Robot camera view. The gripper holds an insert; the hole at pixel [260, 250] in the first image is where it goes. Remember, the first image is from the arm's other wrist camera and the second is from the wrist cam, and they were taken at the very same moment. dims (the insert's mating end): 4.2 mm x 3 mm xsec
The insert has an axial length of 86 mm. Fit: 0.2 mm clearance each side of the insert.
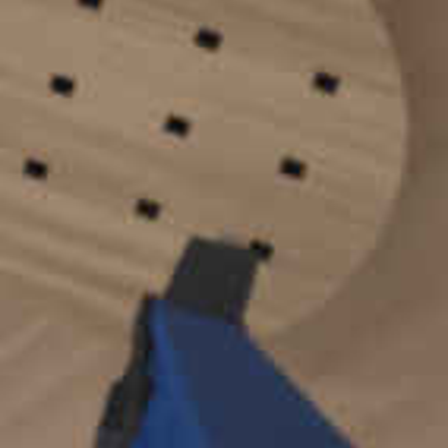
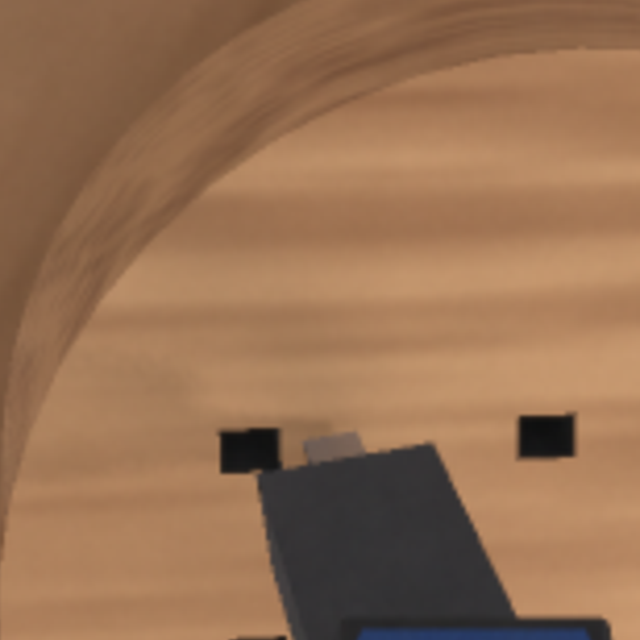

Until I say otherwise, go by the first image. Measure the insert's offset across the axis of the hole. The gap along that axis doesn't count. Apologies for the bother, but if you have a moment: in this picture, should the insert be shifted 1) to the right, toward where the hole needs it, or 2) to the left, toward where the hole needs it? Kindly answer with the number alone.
1
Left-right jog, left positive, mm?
-5.9 mm
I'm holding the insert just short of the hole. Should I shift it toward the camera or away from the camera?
I should shift it away from the camera.
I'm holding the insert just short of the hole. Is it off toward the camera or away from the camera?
It's off toward the camera.
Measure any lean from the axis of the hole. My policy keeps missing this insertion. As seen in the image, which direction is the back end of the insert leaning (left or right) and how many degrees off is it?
Left, 2 degrees
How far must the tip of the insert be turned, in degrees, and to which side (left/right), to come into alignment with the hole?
2 degrees, left
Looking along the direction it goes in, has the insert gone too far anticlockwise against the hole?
Yes
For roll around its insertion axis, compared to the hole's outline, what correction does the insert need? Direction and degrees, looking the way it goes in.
Clockwise 7°
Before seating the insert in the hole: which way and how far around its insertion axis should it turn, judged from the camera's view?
clockwise 7°
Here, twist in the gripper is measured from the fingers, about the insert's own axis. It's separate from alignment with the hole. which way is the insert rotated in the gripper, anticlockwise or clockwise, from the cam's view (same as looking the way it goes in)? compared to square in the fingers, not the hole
anticlockwise
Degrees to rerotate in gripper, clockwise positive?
+7°
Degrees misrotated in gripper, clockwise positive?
-7°
